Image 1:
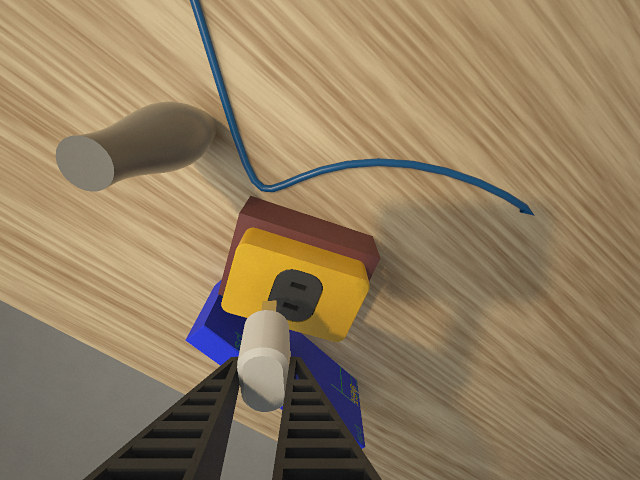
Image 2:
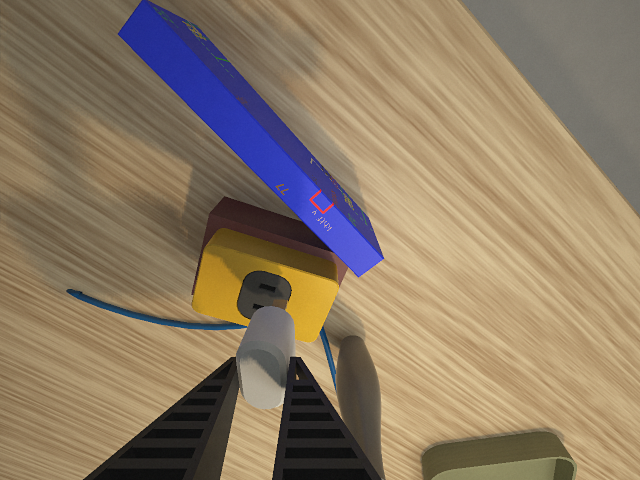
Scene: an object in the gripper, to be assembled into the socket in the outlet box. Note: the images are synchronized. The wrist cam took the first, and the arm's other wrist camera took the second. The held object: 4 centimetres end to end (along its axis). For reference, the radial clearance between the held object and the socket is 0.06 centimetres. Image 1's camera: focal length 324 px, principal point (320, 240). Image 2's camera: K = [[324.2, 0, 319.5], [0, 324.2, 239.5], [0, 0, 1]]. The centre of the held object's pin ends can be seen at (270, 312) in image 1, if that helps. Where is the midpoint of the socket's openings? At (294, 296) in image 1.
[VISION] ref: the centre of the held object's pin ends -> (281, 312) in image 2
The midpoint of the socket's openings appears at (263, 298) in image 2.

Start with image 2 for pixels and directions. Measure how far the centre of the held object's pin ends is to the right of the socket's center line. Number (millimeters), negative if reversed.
9.8
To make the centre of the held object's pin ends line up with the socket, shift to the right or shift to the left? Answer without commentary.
Left
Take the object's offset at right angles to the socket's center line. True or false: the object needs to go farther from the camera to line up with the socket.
True
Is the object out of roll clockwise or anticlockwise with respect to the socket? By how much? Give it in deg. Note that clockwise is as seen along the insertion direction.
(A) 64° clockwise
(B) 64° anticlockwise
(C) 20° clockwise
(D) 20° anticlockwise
D
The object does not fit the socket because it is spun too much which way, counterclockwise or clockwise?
counterclockwise
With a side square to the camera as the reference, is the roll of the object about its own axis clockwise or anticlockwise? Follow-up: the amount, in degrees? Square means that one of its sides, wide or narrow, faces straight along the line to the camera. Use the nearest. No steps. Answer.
Anticlockwise, 17°
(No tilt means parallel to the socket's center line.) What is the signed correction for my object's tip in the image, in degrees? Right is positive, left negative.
-5°
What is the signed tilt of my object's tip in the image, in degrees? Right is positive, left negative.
5°
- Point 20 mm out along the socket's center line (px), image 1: (291, 323)
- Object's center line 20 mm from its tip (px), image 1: (267, 344)
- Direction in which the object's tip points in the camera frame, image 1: [-0.08, -0.44, 0.89]
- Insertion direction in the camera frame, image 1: [0.00, -0.43, 0.90]
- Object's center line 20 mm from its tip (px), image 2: (272, 342)
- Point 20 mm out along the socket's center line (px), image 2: (256, 324)
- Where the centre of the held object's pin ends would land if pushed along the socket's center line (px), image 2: (284, 297)
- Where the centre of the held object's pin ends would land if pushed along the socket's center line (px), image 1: (274, 297)
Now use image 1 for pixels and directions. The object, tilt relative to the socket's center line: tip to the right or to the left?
Left
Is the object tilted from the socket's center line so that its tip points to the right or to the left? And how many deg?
Left, 5°
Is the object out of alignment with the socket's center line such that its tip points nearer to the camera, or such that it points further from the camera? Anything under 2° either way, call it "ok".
ok
